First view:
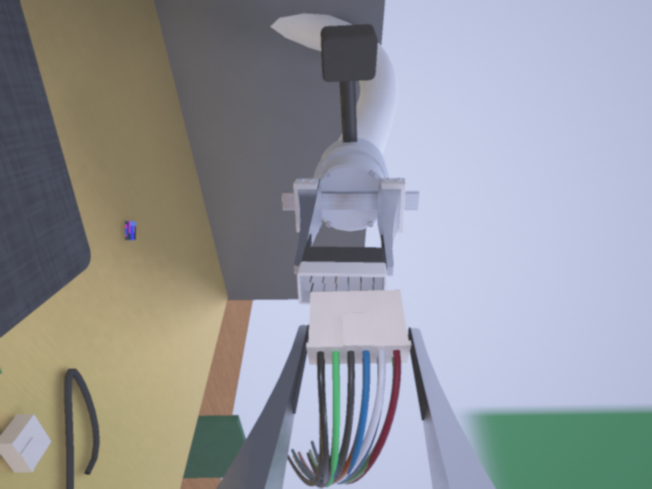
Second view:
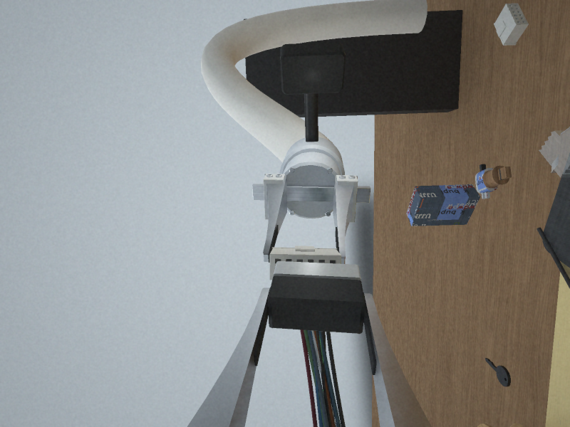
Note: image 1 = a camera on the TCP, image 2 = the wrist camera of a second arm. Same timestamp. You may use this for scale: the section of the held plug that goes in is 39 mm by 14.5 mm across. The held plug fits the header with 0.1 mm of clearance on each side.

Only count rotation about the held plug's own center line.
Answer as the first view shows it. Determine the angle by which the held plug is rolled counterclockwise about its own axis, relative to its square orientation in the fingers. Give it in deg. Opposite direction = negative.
-1
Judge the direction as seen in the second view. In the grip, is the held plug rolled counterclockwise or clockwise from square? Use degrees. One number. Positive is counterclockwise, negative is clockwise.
1
